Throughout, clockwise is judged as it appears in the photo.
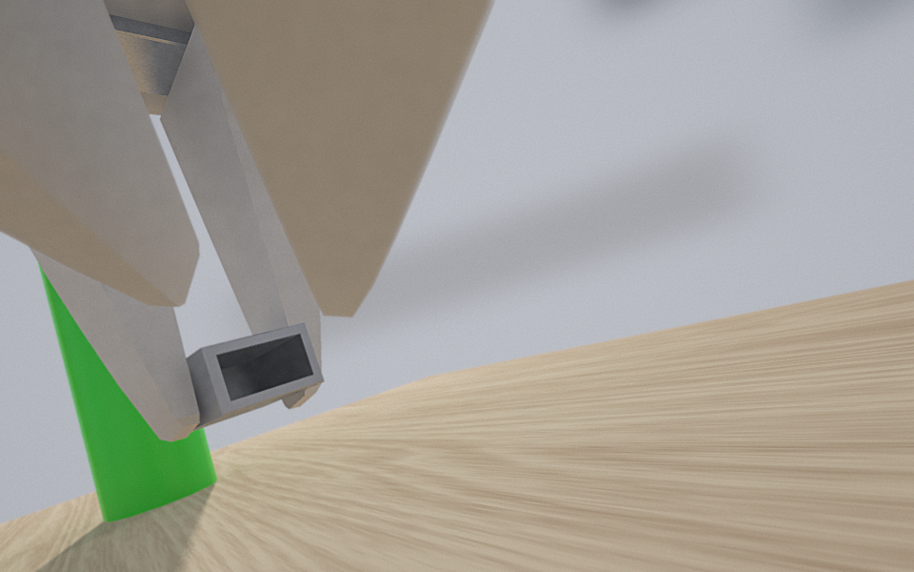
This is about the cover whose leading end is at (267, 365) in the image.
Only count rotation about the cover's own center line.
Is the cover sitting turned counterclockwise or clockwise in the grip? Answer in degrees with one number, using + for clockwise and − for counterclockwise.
-4
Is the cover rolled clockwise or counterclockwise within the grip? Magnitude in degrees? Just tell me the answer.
Counterclockwise, 4°
